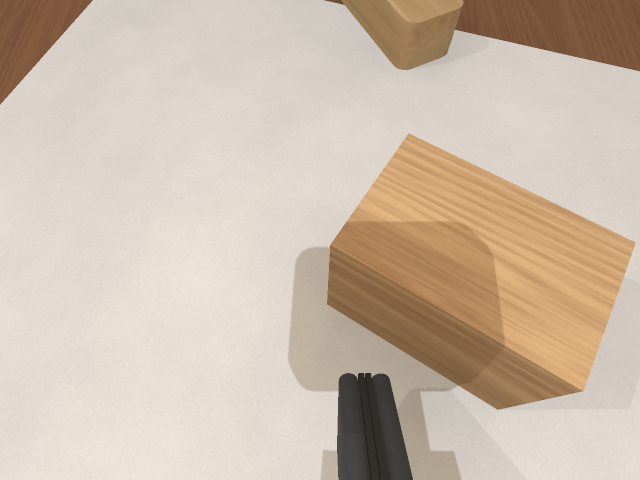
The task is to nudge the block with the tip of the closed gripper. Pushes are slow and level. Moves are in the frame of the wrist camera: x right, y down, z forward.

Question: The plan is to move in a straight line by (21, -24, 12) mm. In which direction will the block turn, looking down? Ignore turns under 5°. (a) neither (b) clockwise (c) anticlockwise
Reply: a

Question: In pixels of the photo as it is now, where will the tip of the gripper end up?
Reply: (437, 302)

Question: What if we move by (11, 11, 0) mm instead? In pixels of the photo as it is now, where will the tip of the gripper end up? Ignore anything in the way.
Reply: (411, 463)

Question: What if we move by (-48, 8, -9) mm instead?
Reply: (139, 472)

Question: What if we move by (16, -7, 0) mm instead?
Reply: (431, 385)
